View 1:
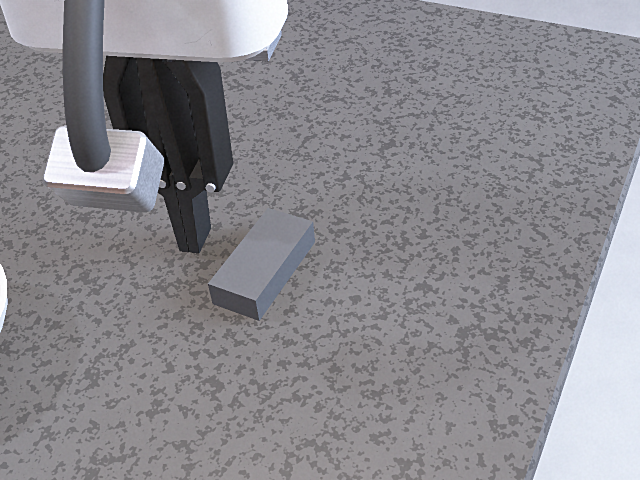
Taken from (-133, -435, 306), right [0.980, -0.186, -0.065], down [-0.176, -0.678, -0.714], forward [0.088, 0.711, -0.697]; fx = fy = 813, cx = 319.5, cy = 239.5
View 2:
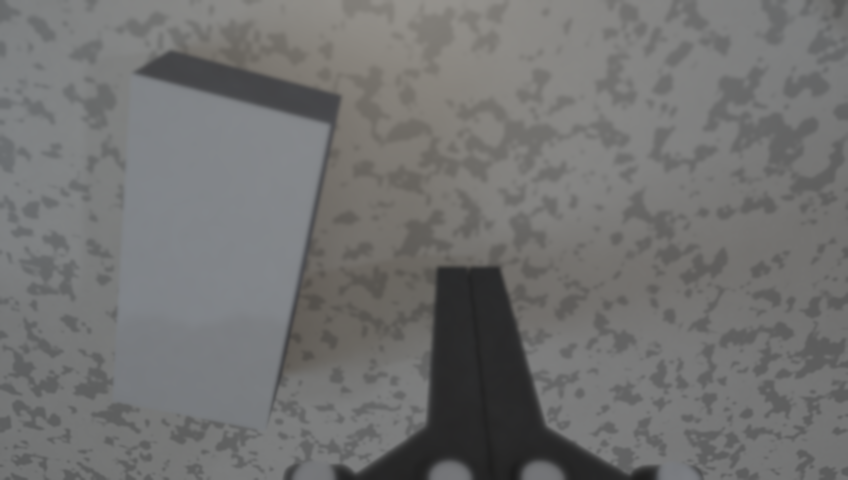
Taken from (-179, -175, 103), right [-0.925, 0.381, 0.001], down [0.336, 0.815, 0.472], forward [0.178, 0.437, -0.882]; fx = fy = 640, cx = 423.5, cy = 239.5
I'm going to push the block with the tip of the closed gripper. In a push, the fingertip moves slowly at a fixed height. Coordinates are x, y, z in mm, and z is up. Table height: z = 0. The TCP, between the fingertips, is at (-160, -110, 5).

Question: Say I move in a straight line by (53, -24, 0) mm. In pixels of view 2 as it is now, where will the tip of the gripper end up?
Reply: (151, 305)

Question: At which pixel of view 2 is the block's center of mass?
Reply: (221, 255)

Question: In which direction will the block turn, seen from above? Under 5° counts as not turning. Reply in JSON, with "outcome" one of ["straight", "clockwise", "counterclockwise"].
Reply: {"outcome": "clockwise"}
